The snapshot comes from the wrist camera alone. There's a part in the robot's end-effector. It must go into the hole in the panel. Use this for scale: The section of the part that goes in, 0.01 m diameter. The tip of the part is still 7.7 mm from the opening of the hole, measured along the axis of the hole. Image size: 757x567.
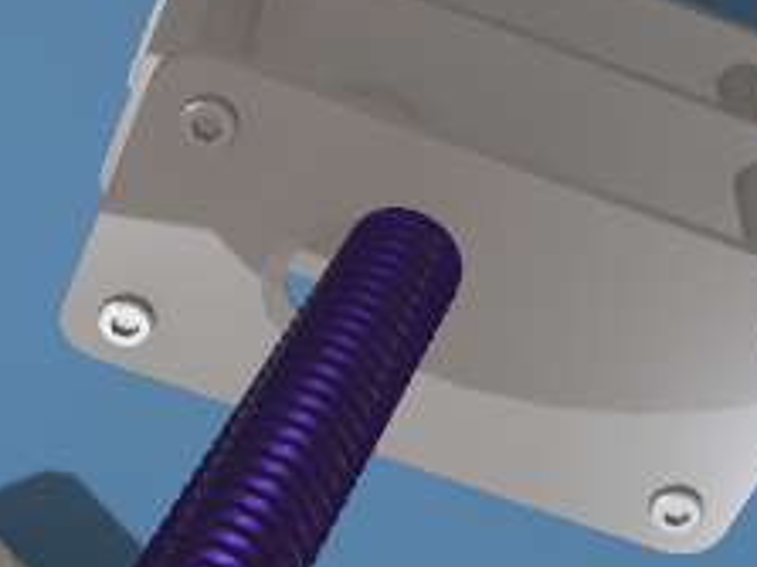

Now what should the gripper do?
Swing the part's back end 15° right and 3° farther from the camera, pivoting on its tip. Shift the part 4.5 mm left and 9.2 mm farther from the camera. Then slide it straight in.
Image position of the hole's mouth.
[347, 290]
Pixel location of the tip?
[405, 258]
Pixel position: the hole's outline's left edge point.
[284, 285]
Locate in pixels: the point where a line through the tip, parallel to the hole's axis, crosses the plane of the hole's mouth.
[408, 204]
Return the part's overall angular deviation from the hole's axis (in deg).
15
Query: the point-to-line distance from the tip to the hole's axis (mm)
10.2
